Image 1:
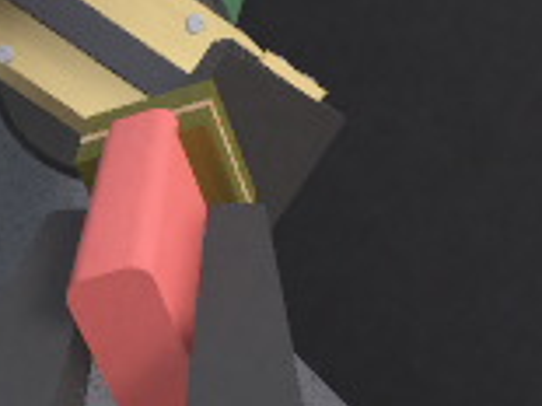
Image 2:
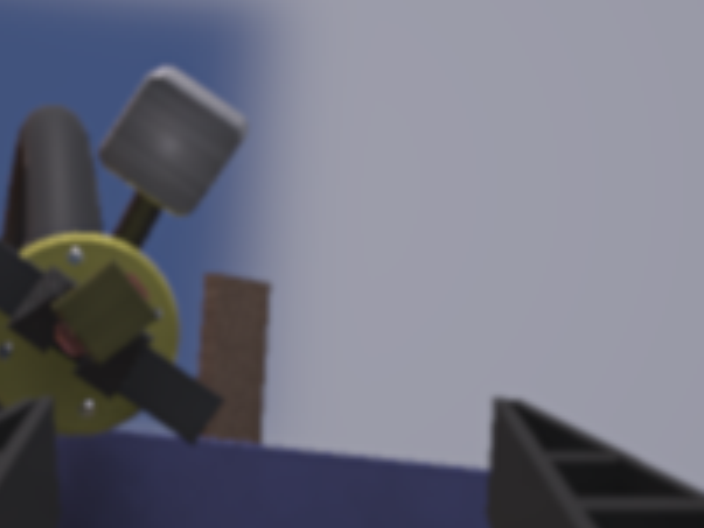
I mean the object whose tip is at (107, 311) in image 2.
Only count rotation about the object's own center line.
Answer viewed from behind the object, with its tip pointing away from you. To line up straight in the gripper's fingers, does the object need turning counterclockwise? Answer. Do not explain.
no

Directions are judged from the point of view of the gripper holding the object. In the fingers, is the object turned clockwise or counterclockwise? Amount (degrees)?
counterclockwise, 16°

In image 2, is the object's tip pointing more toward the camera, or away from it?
toward

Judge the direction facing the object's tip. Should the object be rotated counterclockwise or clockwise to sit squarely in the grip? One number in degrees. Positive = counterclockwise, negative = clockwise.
16

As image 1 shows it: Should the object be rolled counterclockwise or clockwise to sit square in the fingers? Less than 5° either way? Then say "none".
clockwise
